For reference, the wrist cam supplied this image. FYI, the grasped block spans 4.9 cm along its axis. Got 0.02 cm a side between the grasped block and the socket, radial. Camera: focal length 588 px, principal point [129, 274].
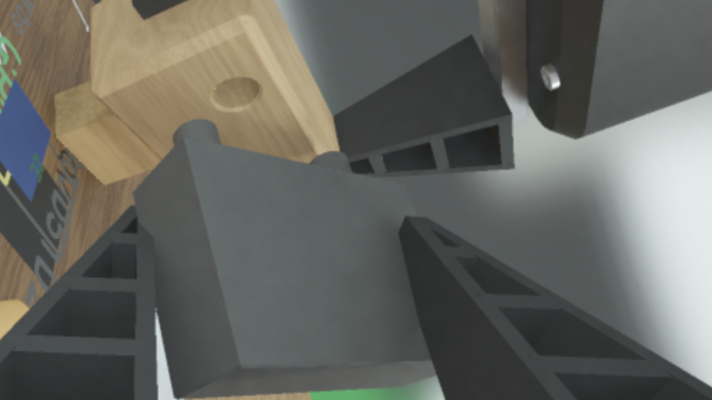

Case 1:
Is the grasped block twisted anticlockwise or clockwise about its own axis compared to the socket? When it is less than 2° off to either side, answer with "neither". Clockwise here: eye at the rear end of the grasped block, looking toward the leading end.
anticlockwise
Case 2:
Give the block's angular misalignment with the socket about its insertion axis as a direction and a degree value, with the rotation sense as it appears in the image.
anticlockwise 29 deg
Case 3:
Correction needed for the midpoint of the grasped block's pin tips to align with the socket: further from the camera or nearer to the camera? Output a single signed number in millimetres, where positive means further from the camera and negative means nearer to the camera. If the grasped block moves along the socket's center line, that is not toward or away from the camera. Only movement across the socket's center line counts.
5.9
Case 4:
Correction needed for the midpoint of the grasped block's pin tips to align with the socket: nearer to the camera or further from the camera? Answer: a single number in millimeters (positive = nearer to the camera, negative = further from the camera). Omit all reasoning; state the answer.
-5.9
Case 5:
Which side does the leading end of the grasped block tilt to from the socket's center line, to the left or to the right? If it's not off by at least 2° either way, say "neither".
left
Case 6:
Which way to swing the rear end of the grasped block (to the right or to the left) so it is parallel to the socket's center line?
left
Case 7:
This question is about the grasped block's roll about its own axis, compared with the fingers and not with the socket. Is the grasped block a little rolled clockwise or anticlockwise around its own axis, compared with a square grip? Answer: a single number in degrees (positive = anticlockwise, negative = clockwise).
-28
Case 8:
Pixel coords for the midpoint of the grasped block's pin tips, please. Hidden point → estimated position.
[264, 147]
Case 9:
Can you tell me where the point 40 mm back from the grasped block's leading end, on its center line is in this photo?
[322, 331]
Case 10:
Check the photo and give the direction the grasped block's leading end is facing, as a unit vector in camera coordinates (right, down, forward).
[-0.17, -0.90, 0.40]
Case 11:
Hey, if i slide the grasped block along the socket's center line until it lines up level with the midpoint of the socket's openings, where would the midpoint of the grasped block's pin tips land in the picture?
[261, 126]
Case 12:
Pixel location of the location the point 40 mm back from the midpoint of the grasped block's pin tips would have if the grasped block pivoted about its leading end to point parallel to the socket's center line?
[290, 335]
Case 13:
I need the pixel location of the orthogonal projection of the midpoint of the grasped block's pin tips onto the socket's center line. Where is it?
[271, 162]
